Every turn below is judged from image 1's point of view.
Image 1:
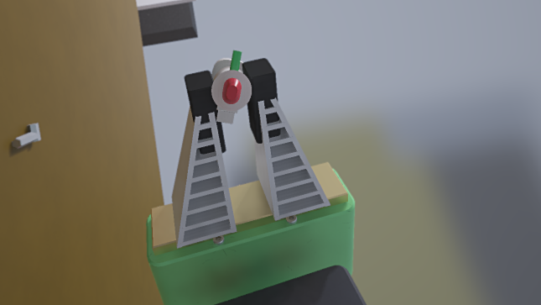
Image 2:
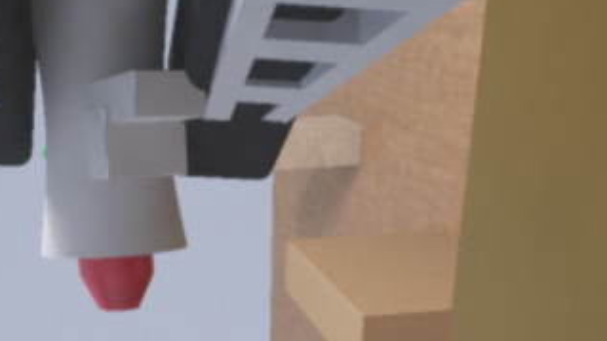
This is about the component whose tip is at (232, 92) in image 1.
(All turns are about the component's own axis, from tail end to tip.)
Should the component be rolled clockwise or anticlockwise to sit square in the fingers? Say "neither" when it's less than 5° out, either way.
anticlockwise
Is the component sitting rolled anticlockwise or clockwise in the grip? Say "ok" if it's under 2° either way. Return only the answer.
clockwise
